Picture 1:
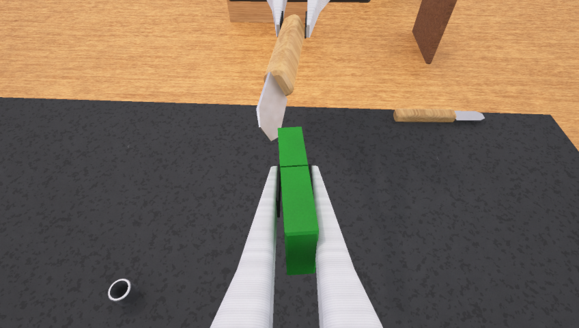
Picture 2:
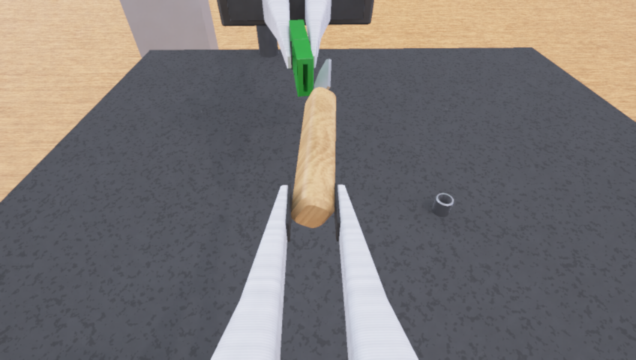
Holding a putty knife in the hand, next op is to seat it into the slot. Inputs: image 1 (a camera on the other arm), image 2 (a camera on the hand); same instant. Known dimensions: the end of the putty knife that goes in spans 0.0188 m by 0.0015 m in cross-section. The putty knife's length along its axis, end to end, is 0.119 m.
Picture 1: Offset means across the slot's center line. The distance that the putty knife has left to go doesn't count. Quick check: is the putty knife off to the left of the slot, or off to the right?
It's off to the left.
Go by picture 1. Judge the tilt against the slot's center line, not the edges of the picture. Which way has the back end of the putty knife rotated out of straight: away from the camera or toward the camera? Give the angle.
Toward the camera, 4°
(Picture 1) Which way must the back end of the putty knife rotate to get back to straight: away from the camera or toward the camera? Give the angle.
Away from the camera, 4°
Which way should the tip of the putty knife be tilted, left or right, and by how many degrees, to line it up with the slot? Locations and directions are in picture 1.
Right, 11 degrees
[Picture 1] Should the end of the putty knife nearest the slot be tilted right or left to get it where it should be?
right
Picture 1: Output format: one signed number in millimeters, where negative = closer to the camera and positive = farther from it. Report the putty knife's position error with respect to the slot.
-9.1
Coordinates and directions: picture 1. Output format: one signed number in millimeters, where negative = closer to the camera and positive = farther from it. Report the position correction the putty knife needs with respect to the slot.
9.1
